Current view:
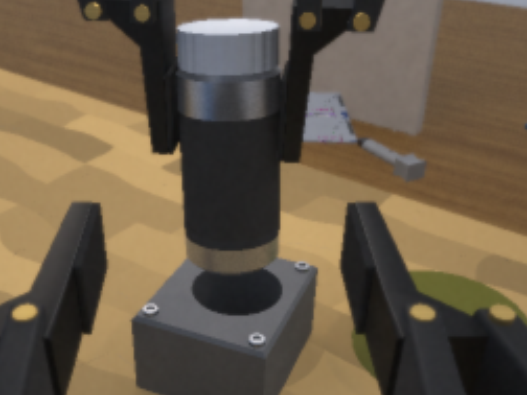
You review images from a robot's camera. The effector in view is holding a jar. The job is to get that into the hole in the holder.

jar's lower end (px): (232, 255)
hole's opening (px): (237, 287)
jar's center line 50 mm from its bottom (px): (229, 122)
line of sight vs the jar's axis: 62.9 degrees
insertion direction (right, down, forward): [-0.01, 0.86, 0.52]
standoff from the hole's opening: 24.2 mm
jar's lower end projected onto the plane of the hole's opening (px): (231, 308)
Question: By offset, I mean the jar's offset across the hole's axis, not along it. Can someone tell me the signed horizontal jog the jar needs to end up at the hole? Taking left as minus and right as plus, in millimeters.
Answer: +1.9 mm
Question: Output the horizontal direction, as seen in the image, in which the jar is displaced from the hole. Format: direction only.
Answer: left
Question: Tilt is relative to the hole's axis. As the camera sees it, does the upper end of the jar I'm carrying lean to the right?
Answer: No
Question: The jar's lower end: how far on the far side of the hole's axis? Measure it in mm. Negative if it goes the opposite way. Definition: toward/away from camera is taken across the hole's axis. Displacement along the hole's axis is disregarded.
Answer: -13.5
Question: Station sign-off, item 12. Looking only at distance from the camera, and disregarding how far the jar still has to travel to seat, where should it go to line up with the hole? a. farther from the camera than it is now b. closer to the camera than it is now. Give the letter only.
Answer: a
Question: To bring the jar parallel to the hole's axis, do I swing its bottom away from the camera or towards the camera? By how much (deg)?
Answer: away, 5.4 degrees
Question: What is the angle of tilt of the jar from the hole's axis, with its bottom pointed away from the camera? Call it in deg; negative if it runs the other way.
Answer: -5.4
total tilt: 5.7 degrees
